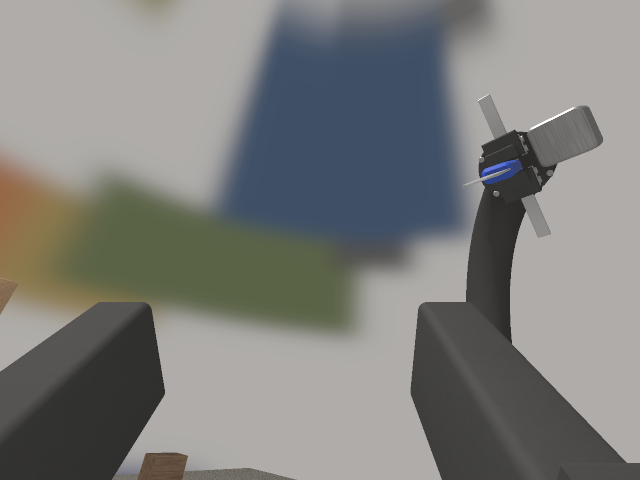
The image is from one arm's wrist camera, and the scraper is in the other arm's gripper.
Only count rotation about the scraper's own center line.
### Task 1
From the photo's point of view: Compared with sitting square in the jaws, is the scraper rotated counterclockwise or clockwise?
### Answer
clockwise
